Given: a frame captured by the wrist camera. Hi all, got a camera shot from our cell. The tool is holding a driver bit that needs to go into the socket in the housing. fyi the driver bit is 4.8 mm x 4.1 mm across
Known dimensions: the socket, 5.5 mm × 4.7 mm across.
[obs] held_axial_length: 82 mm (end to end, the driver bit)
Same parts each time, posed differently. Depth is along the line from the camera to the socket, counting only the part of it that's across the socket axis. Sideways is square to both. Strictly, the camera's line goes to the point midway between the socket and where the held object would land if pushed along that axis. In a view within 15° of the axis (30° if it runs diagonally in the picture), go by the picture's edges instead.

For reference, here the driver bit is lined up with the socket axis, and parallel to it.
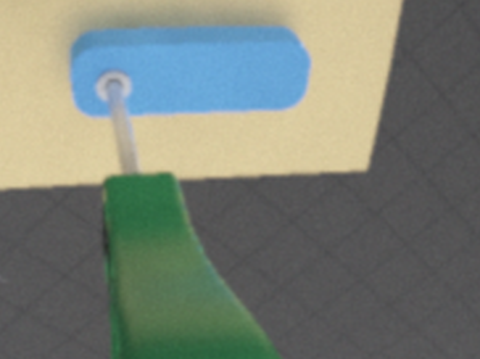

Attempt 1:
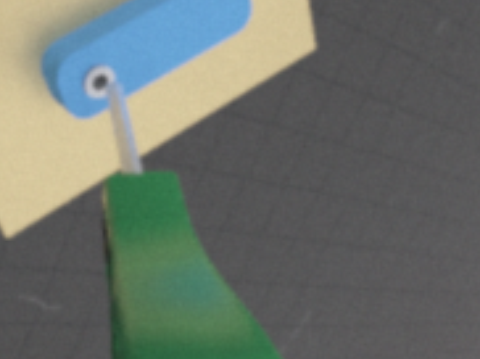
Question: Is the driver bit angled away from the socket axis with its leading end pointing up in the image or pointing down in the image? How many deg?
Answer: up, 19 degrees
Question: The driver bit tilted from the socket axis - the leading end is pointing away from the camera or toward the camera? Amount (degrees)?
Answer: away, 15 degrees
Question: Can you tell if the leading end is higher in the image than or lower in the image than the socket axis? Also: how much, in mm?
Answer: higher, 1.0 mm
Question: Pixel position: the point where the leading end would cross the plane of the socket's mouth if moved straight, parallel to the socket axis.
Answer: x=99, y=77
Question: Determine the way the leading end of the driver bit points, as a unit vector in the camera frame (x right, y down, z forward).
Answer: [-0.05, -0.63, 0.77]

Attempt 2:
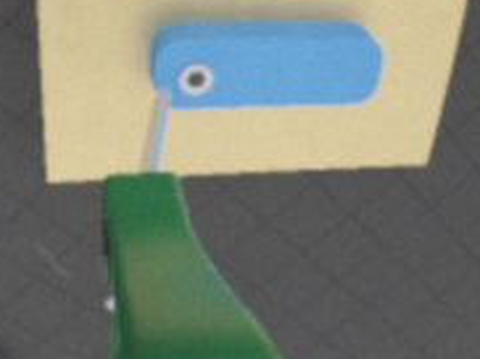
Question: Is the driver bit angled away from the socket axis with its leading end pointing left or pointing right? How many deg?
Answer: right, 13 degrees
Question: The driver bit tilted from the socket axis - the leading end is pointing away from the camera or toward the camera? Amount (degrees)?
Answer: away, 6 degrees
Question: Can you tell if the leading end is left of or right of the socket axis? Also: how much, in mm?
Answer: left, 9.6 mm
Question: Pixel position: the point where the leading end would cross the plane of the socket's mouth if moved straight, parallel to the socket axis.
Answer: x=162, y=89
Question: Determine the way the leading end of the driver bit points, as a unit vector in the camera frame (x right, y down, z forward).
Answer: [0.20, -0.61, 0.77]

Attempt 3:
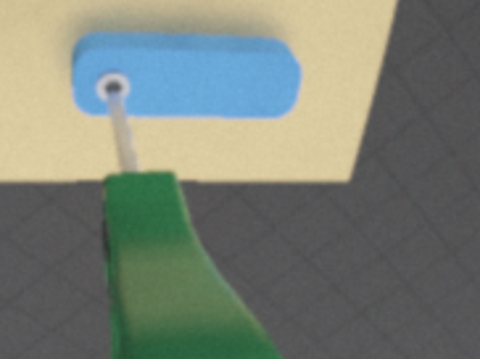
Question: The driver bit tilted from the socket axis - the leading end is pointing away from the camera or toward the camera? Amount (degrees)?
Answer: away, 3 degrees
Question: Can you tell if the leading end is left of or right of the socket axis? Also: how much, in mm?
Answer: left, 0.2 mm
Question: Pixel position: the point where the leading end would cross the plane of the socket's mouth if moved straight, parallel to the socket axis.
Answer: x=111, y=84
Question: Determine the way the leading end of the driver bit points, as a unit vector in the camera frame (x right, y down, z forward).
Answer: [-0.05, -0.59, 0.80]

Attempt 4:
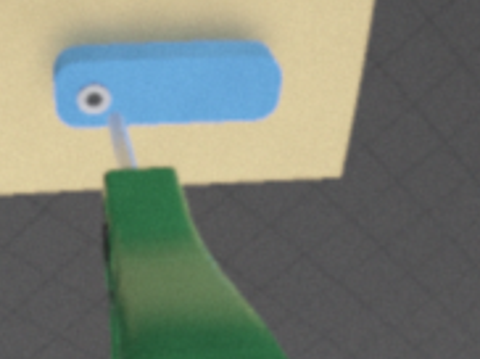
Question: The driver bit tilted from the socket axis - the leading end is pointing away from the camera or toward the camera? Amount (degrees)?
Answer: away, 8 degrees
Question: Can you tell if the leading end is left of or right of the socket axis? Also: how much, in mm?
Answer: right, 4.9 mm
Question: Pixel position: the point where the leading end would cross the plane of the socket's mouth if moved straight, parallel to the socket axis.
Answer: x=111, y=99
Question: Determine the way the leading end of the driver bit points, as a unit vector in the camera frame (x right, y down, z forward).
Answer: [-0.04, -0.52, 0.85]

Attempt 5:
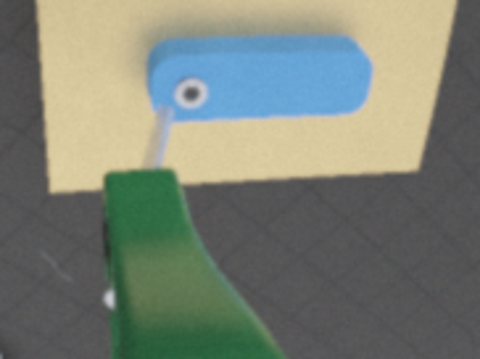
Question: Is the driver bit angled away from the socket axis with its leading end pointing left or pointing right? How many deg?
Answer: right, 13 degrees
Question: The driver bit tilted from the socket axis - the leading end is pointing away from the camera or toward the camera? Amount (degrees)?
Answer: away, 11 degrees
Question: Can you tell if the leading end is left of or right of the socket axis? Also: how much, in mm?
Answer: left, 8.3 mm
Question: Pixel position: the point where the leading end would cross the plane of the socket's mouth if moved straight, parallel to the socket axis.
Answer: x=160, y=96
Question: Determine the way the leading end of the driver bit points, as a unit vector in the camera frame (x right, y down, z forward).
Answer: [0.22, -0.54, 0.81]

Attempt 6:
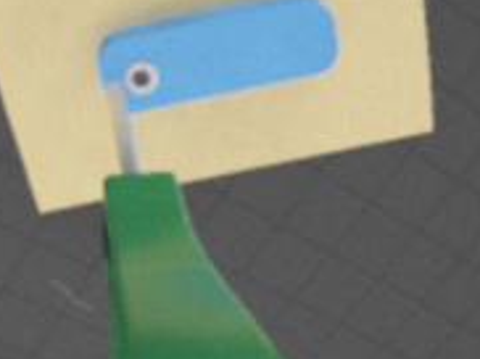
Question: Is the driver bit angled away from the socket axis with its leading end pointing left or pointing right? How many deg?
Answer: left, 5 degrees
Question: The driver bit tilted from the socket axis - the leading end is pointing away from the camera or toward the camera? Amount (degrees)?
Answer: toward, 9 degrees
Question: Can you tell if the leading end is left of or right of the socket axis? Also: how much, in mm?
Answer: left, 7.6 mm
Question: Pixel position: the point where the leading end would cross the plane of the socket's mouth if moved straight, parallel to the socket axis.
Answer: x=113, y=82
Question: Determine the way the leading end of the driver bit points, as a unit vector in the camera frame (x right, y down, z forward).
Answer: [-0.05, -0.63, 0.77]
